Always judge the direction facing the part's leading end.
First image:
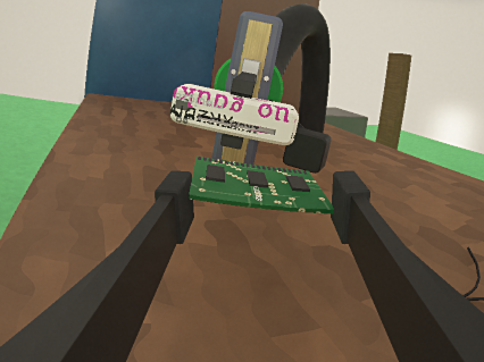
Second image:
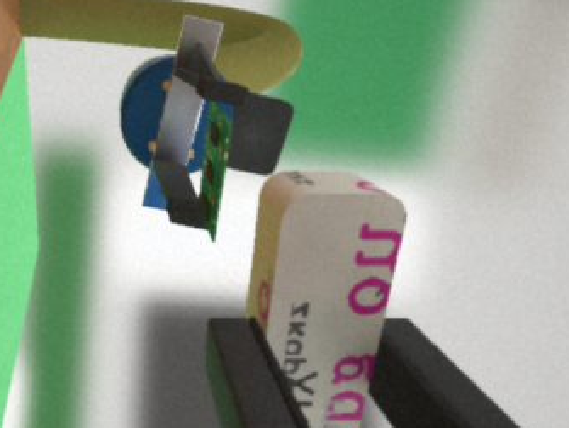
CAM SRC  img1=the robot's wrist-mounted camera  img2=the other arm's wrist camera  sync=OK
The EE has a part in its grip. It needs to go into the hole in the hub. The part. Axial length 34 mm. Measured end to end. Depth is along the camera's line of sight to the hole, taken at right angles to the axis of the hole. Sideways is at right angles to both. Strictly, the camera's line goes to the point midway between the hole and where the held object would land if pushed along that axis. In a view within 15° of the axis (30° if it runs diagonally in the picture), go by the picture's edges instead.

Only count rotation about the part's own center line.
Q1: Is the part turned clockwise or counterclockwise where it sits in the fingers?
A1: Counterclockwise
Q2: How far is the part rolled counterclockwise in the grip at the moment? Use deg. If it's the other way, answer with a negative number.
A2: +10
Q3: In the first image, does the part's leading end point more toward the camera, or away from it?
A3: Away
